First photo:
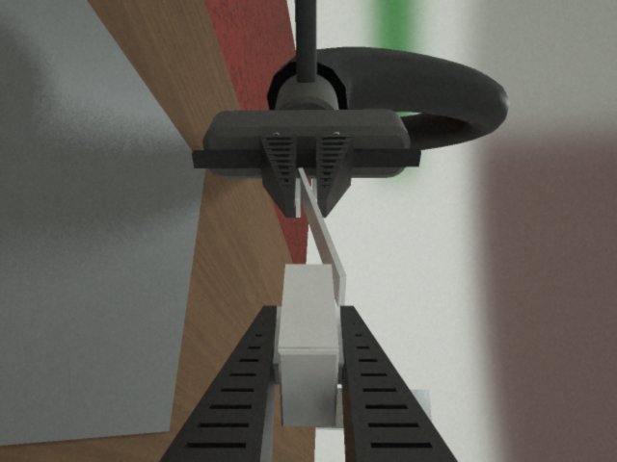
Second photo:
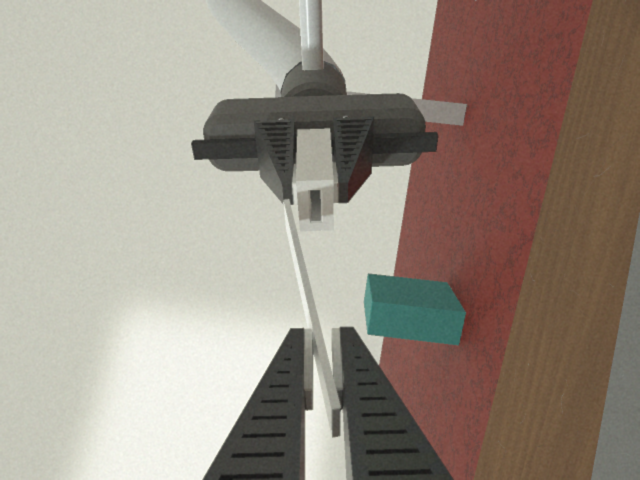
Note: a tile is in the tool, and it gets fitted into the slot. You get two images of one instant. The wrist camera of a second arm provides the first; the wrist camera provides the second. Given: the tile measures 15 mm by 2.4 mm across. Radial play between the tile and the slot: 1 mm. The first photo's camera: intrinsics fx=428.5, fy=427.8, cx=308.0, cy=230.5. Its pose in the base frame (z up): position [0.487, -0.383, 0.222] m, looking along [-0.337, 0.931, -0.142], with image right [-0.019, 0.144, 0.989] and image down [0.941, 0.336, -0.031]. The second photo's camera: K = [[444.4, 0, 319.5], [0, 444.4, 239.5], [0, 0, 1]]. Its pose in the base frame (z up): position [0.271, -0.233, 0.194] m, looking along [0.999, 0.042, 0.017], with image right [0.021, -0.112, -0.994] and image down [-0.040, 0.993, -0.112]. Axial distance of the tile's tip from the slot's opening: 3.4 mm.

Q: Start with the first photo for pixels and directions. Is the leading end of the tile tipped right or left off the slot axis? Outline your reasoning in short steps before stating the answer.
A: Leading end at [342, 293]
50 mm back along its center line: [315, 221]
If it were straight, that would be at [334, 227]
The difference has a component of 18.8 px left
At about 2.22 px/mm, that's 18.8 / 2.22 = 8.5 mm
Its tail end leans asin(8.5 / 50) = 10° that way, so its leading end points right
So: right
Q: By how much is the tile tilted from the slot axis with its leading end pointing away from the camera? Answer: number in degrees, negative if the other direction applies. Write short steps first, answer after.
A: Leading end at [342, 293]
50 mm back along its center line: [315, 221]
If it were straight, that would be at [334, 227]
The difference has a component of 7.6 px closer to the camera
At about 1.97 px/mm, that's 7.6 / 1.97 = 3.9 mm
Its tail end leans asin(3.9 / 50) = 4° that way, so its leading end points farther from the camera
So: 4
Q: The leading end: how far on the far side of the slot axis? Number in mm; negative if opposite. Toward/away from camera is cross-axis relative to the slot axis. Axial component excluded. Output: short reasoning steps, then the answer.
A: The first photo: leading end at [342, 293], slot at [308, 298]
The second photo: leading end at [287, 213], slot at [315, 206]
Let g be the gap along the axis, d the offset away from the first photo's camera, and s the offset to the right in the first photo
s ≈ 11.8 mm
In the first photo it looks 1.7 mm out along the axis: 0.6 g - 0.8 d + 0.05 s = 1.7
In the second photo it looks 2.7 mm out along the axis: 0.64 g + 0.76 d - 0.04 s = 2.7
Solving: g = 3.5 mm, d = 1.2 mm
So: 1.2
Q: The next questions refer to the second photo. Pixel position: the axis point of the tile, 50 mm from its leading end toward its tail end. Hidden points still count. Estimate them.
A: [308, 302]
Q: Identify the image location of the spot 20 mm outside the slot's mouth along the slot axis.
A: [316, 240]
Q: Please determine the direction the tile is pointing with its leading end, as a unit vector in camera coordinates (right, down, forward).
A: [-0.19, -0.63, 0.75]
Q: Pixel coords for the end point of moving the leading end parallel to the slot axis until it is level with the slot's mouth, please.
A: [287, 208]
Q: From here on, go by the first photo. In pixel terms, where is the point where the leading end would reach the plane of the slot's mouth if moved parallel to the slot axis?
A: [343, 299]
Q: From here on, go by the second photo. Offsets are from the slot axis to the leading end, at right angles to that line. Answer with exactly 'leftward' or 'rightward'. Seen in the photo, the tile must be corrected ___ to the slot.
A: rightward
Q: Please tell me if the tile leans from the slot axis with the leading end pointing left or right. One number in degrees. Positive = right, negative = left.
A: -10
